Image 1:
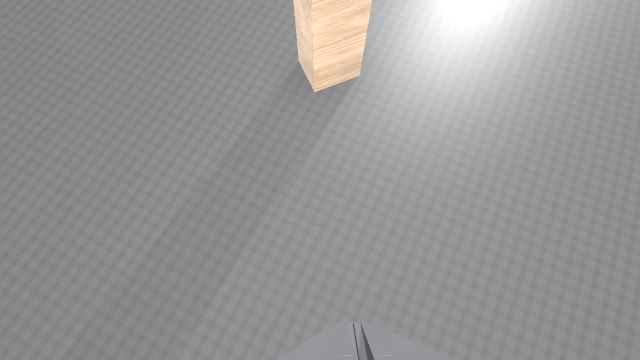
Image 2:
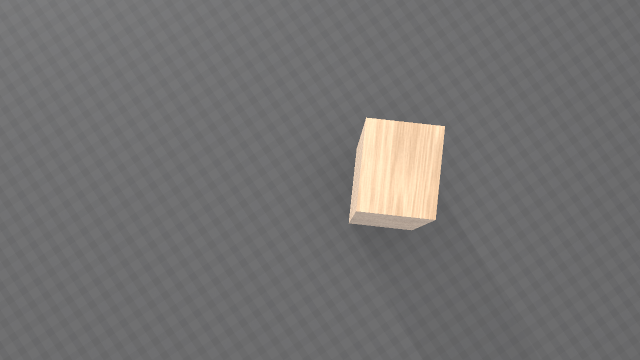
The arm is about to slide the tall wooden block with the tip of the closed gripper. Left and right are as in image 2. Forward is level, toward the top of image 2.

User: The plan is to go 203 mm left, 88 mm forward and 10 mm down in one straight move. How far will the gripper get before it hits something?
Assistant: About 171 mm
